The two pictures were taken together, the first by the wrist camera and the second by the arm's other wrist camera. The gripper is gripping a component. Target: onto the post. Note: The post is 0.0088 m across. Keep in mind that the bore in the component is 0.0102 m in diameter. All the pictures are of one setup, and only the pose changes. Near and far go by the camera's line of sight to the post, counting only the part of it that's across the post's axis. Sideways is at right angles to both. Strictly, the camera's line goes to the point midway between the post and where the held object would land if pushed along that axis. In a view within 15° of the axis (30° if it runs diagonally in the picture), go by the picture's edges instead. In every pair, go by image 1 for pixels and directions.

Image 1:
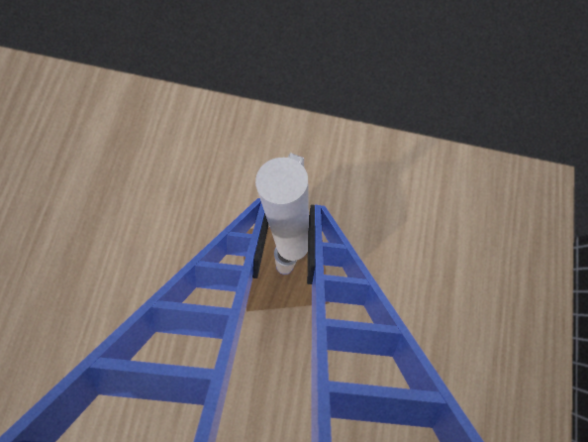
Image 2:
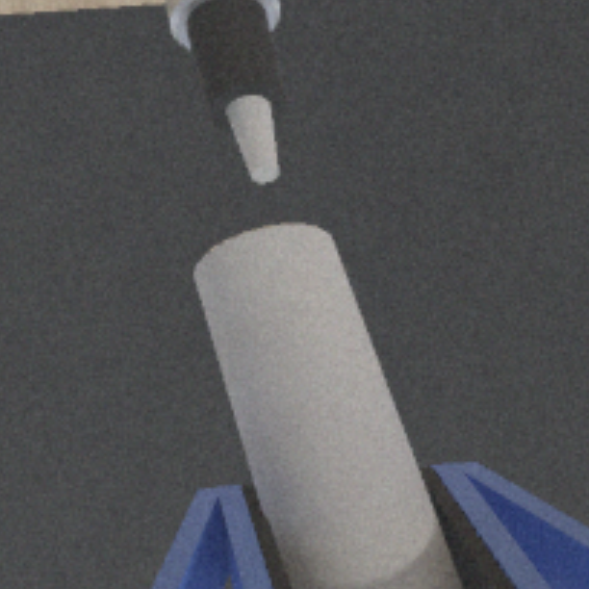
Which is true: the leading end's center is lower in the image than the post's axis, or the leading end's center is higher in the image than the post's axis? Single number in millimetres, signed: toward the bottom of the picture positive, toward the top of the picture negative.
-0.4
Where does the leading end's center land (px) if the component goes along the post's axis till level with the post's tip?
(292, 247)
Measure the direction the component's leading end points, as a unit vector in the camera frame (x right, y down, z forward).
[0.03, 0.38, 0.92]
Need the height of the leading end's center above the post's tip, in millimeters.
8.4

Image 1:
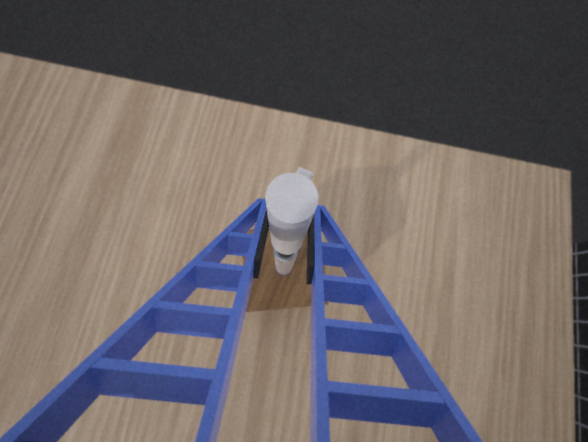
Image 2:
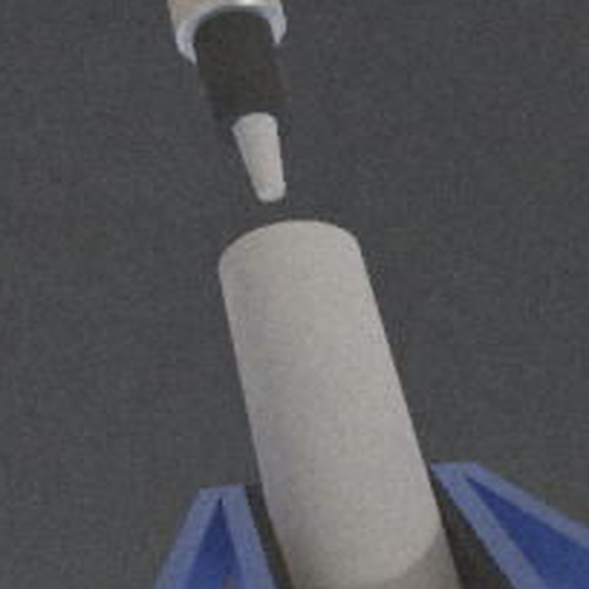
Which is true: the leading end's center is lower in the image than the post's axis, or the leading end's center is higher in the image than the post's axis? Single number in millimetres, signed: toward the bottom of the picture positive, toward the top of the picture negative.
0.0
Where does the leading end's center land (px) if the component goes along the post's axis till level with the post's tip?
(286, 241)
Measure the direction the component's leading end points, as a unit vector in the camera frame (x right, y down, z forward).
[-0.05, 0.26, 0.96]
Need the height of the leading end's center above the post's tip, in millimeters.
7.1

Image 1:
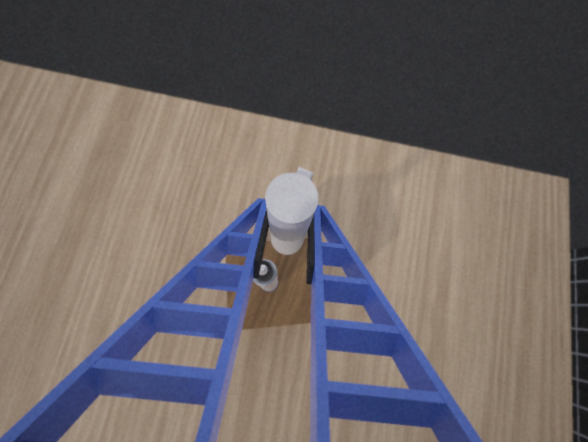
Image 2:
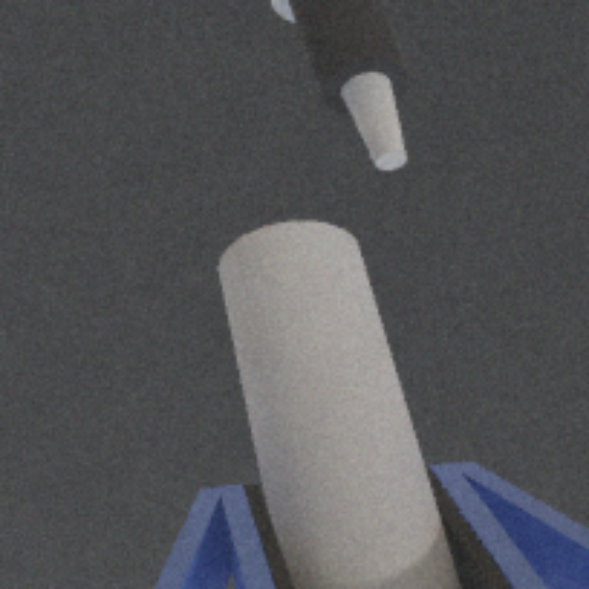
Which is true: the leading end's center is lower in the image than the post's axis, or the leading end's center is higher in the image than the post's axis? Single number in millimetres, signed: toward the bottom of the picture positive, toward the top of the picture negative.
-11.6
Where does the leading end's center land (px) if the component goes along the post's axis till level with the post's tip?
(287, 238)
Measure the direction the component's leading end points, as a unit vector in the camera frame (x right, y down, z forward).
[-0.05, 0.26, 0.96]
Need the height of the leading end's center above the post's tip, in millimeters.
0.7

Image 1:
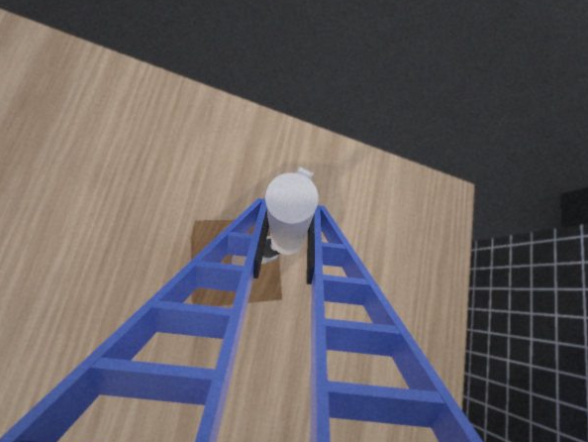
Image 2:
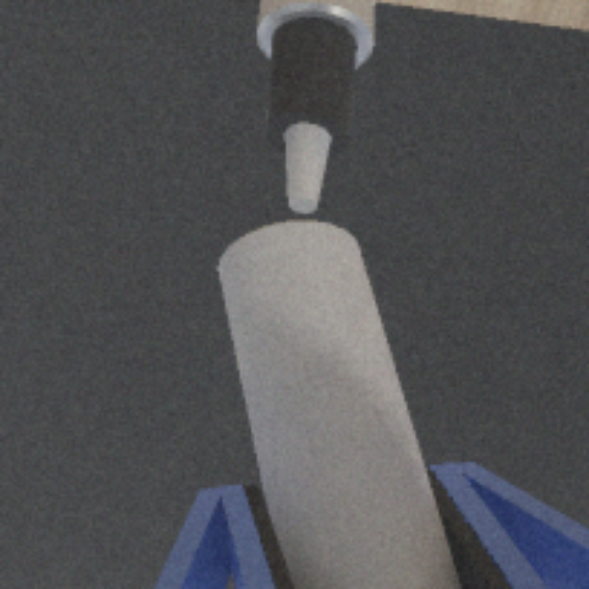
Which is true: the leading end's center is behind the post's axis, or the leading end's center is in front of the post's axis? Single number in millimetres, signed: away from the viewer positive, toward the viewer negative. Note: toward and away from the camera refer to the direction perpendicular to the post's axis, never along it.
1.7
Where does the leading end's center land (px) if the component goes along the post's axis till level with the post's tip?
(283, 240)
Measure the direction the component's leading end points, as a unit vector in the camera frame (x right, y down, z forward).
[-0.05, 0.26, 0.96]
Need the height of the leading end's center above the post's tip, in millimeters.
4.8

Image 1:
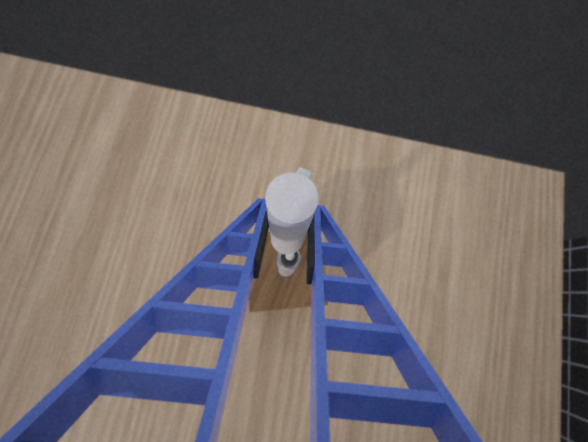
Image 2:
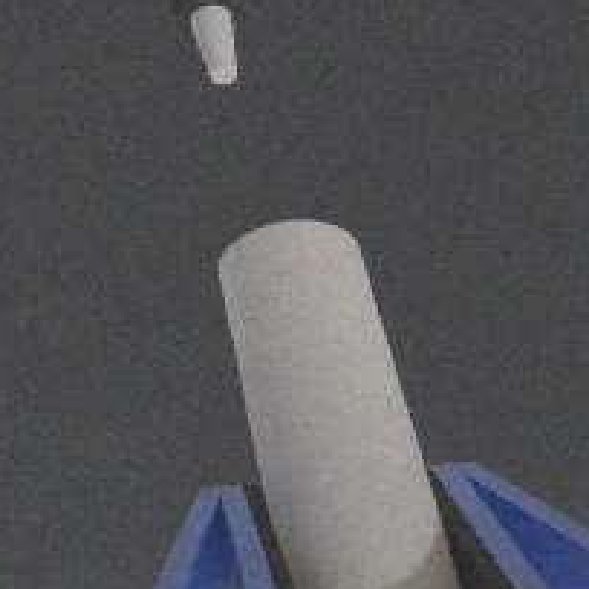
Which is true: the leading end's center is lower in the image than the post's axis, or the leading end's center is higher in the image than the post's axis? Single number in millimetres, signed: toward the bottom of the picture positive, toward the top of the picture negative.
-4.0
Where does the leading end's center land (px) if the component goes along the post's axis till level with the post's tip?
(286, 245)
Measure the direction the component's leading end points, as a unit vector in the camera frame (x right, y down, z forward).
[-0.05, 0.26, 0.96]
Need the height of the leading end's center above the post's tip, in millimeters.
19.4

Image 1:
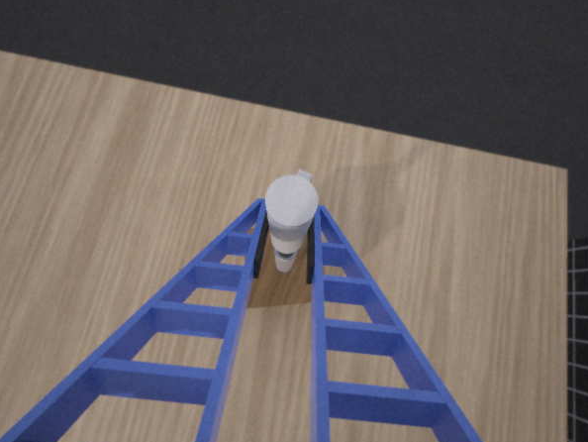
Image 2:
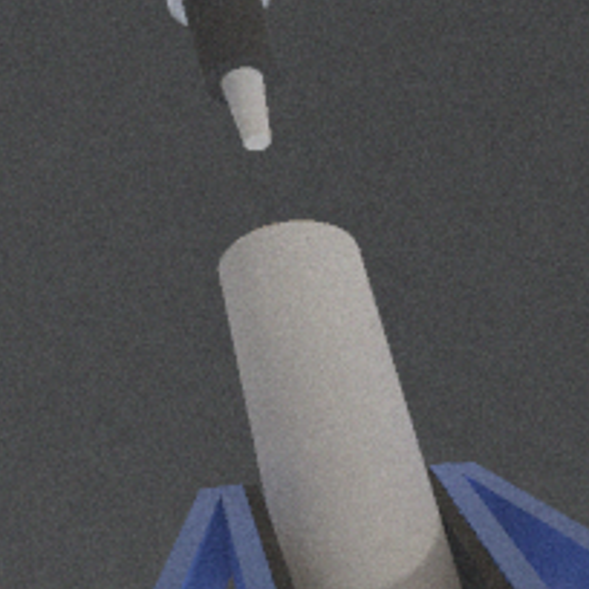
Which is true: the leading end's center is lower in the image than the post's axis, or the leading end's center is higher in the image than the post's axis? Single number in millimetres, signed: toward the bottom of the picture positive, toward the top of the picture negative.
0.0
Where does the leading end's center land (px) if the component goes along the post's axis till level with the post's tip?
(286, 242)
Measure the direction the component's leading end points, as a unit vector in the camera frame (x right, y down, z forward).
[-0.05, 0.24, 0.97]
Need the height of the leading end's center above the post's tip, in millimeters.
13.4
